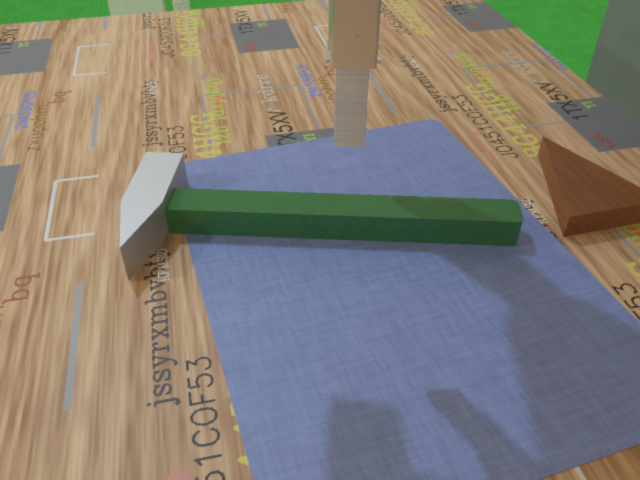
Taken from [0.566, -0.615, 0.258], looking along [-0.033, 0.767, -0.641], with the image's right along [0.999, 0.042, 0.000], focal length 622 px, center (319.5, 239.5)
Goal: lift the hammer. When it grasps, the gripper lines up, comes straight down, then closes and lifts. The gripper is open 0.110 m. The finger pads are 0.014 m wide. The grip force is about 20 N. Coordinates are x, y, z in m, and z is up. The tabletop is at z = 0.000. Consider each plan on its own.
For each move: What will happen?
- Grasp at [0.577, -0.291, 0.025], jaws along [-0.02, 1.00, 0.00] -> The fingers miss it, and close on air.
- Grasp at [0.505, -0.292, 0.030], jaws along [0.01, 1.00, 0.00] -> The fingers miss it, and close on air.
